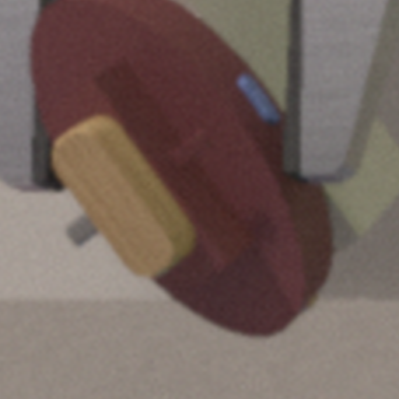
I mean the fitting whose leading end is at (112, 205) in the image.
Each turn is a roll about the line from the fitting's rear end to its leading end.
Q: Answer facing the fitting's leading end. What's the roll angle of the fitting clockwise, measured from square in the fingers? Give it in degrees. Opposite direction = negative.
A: -31
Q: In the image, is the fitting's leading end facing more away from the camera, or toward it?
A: toward
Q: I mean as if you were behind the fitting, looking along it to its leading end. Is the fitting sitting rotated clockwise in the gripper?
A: yes
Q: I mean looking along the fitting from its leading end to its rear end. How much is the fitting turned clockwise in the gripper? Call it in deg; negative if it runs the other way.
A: -31
